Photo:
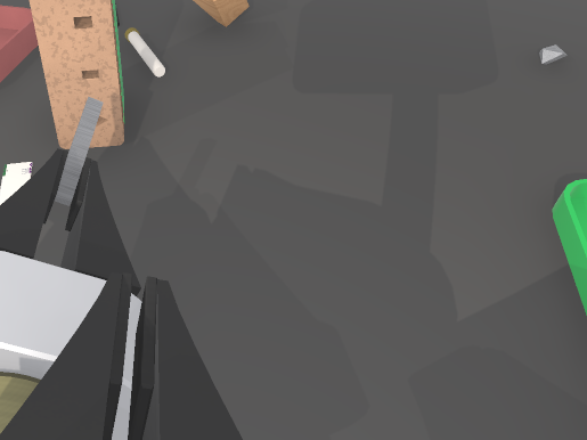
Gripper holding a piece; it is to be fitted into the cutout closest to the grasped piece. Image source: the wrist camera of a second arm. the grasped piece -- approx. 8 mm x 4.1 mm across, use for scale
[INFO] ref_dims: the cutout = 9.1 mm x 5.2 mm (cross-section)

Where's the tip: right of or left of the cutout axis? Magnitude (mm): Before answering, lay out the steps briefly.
Tip at (94, 101), cutout at (90, 75)
Gap along the axis ≈ 35.7 mm
Pushed straight in, it lands at (96, 65)
Its miss has a component of 5.6 px right
Scale that way ≈ 1.79 px/mm
Offset = 5.6 / 1.79 = 3.1 mm
So: 3.1 mm right
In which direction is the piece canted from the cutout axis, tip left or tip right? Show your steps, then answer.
Tip at (94, 101)
50 mm back along its center line: (67, 184)
If it were straight, that would be at (91, 167)
The difference has a component of 23.9 px left
At about 2.3 px/mm, that's 23.9 / 2.3 = 10.4 mm
Its tail end leans asin(10.4 / 50) = 12° that way, so its tip points right
So: Right
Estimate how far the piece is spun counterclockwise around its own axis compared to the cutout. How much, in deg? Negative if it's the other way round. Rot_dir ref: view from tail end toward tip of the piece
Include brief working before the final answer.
Across its tip, its midline runs from (87, 98) to (102, 104)
Matched to the cutout, that would run from (87, 100) to (102, 102)
So it's rolled about 25° clockwise
So: -25
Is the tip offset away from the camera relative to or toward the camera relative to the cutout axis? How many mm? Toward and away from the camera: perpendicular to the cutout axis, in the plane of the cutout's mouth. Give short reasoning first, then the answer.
Tip at (94, 101), cutout at (90, 75)
Gap along the axis ≈ 35.7 mm
Pushed straight in, it lands at (96, 65)
Its miss has a component of 9.9 px toward the camera
Scale that way ≈ 1.55 px/mm
Offset = 9.9 / 1.55 = 6.4 mm
So: 6.4 mm toward
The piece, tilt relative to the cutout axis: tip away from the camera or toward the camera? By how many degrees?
16° toward
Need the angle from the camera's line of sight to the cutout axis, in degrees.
31
